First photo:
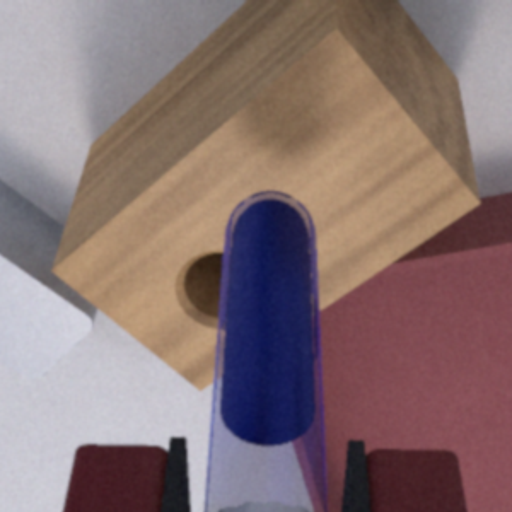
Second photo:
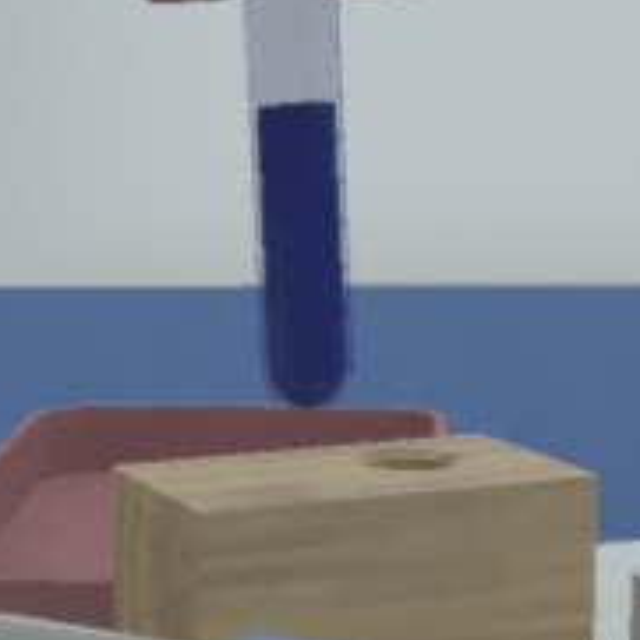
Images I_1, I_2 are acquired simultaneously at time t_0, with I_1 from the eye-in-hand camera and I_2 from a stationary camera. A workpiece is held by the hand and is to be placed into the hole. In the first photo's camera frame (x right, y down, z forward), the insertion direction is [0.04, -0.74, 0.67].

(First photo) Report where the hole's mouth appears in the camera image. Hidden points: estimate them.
[223, 291]
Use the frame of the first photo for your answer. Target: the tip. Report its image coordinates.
[270, 214]
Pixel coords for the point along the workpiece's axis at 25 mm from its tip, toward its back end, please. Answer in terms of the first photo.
[269, 311]
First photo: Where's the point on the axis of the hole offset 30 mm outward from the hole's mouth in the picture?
[210, 408]
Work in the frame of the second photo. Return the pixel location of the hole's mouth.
[408, 459]
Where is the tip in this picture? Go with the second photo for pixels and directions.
[309, 411]
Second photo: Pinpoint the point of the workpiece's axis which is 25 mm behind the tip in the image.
[301, 244]
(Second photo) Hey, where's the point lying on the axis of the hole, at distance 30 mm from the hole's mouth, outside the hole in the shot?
[409, 267]
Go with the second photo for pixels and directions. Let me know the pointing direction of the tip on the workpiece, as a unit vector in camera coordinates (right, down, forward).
[0.08, 0.97, 0.23]
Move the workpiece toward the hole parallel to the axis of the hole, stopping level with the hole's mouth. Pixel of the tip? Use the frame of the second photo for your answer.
[309, 484]
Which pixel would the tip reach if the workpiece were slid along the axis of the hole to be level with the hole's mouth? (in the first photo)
[273, 175]
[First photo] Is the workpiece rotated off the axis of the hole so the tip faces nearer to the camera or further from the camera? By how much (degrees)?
3° further
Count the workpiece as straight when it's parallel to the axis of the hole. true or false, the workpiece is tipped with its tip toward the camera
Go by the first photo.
false
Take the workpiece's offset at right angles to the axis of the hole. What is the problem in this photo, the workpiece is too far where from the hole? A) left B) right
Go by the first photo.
B
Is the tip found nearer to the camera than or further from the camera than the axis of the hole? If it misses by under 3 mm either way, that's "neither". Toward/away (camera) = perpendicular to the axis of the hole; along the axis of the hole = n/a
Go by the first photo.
nearer
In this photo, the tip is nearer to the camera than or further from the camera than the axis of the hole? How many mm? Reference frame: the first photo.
24 mm nearer
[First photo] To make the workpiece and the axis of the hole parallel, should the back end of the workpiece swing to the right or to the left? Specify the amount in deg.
2° left
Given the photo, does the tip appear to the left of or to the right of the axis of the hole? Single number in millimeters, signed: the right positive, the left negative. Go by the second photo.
-15
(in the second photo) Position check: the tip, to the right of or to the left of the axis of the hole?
left
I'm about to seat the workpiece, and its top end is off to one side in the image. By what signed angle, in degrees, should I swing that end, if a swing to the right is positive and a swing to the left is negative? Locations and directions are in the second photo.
2°
